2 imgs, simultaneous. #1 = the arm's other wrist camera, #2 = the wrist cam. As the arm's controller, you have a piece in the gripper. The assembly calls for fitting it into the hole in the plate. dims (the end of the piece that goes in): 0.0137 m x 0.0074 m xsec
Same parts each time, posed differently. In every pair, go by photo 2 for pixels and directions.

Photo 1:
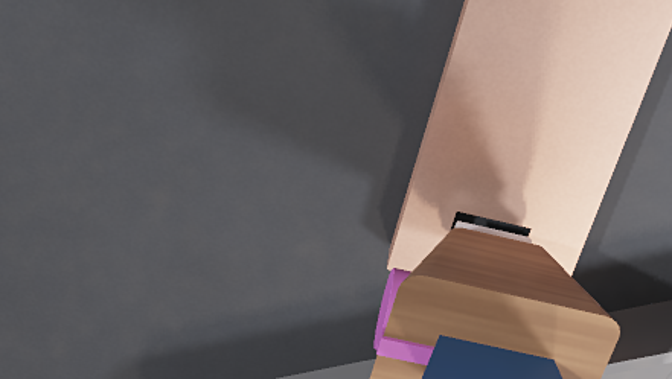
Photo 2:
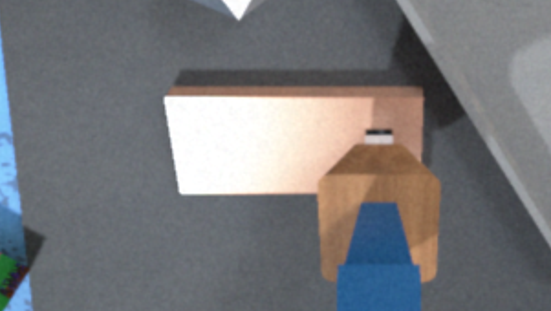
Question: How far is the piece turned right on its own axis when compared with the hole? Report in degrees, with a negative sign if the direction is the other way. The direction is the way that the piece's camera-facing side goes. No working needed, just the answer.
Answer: 0
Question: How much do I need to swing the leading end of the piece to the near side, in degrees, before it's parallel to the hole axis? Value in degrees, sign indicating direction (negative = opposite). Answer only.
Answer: 0
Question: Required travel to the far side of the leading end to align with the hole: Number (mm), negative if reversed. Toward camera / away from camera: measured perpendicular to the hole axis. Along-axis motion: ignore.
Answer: 0.0

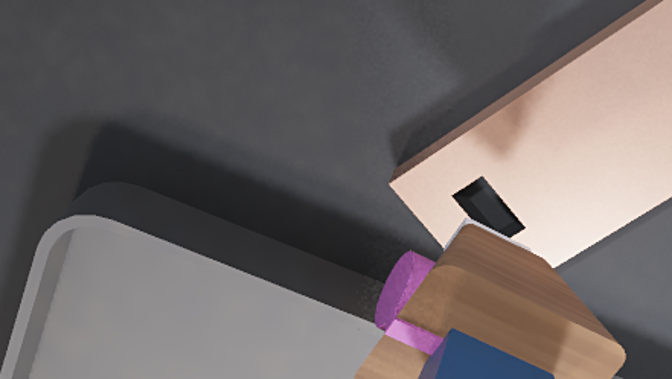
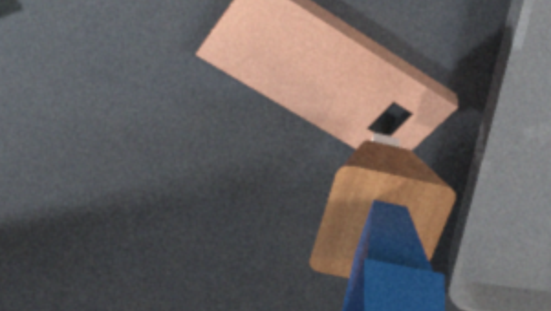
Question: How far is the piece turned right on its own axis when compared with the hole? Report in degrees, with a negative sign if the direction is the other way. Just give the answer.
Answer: -21
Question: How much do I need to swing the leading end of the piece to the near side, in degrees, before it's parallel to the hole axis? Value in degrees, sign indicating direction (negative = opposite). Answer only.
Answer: 7
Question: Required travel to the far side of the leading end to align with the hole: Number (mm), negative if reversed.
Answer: 0.3

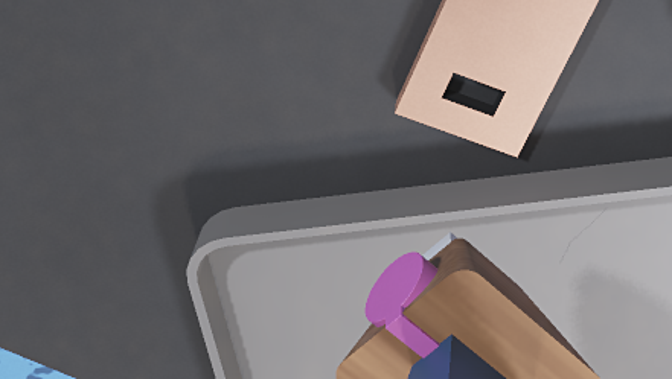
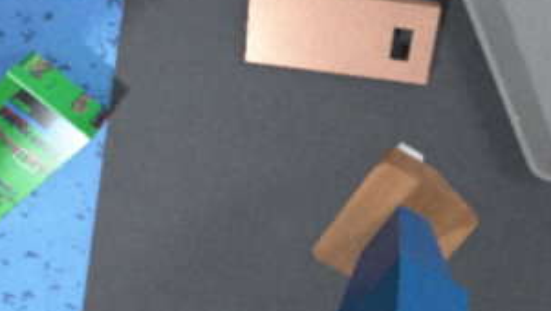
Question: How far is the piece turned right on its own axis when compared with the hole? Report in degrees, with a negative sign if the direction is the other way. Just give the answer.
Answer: 24
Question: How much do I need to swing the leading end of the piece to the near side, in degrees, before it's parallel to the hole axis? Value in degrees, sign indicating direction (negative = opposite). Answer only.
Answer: 2
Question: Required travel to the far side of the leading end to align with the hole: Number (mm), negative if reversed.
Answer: -4.1
